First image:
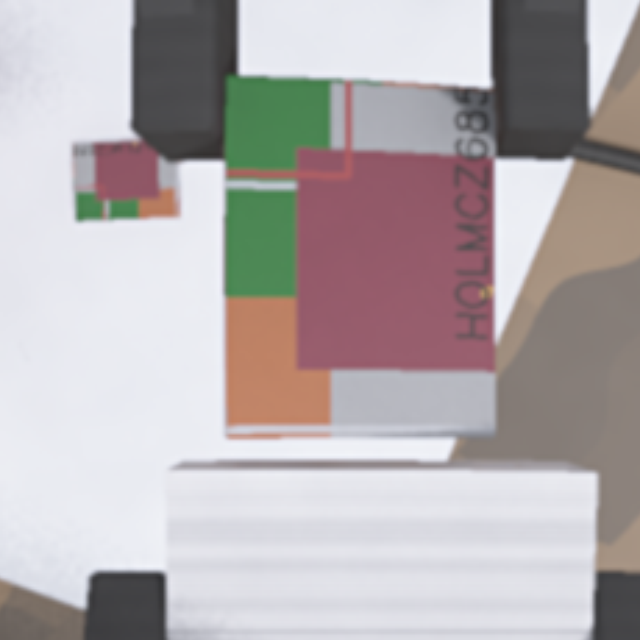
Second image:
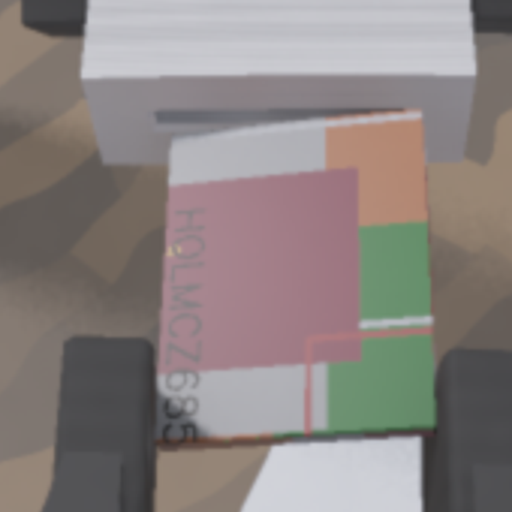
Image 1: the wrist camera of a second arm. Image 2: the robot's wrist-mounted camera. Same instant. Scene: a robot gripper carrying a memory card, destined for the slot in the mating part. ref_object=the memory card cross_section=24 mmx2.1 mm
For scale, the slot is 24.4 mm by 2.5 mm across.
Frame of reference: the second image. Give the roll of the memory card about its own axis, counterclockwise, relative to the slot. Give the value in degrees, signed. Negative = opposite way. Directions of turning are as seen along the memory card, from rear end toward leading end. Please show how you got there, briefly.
Across its leading end, its midline runs from (174, 139) to (422, 114)
Matched to the slot, that would run from (170, 127) to (423, 126)
So it's rolled about 10° counterclockwise
So: 10
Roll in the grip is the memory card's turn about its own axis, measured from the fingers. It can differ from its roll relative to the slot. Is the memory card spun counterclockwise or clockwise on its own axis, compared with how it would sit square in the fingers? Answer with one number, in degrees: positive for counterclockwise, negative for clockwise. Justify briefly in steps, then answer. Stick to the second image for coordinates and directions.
Across its leading end, its midline runs from (174, 139) to (422, 114)
Square in the fingers, that would run from (170, 122) to (422, 131)
So it's rolled about 14° counterclockwise
So: 14
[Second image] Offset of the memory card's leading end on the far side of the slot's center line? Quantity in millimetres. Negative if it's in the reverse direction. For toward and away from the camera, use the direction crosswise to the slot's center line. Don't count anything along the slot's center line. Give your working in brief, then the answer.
The second image: leading end at (296, 126), slot at (280, 120)
The first image: leading end at (360, 437), slot at (378, 464)
Let g be the gap along the axis, d the offset away from the second image's camera, and s the offset to the right in the second image
s ≈ 1.6 mm
In the second image it looks 0.5 mm out along the axis: 0.82 g + 0.57 d = 0.5
In the first image it looks 2.3 mm out along the axis: 1.0 g + 0.06 d = 2.3
Solving: g = 2.5 mm, d = -2.7 mm
So: -2.7
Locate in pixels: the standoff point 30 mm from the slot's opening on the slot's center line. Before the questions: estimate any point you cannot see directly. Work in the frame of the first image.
(378, 136)
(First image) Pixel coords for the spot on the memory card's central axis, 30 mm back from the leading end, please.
(361, 103)
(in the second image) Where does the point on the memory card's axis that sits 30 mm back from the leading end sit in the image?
(294, 418)
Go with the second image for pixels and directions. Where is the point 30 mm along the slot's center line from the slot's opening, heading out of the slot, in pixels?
(276, 403)
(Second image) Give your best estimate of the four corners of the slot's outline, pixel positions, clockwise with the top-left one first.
(154, 114), (406, 112), (404, 127), (156, 129)
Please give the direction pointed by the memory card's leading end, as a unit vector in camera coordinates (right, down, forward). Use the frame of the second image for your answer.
[0.04, -0.92, 0.38]
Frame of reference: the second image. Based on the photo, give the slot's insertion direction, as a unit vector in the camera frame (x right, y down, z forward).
[0.04, -0.92, 0.38]
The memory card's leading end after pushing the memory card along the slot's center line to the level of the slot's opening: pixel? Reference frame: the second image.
(296, 104)
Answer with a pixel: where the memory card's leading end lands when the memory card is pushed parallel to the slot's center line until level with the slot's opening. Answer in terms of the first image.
(360, 466)
